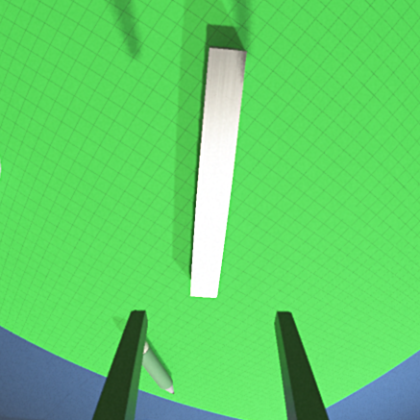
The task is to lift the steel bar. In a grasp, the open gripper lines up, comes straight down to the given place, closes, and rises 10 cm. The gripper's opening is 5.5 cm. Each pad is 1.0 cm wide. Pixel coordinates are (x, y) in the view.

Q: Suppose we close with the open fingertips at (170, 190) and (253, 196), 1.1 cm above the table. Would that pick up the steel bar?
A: Yes
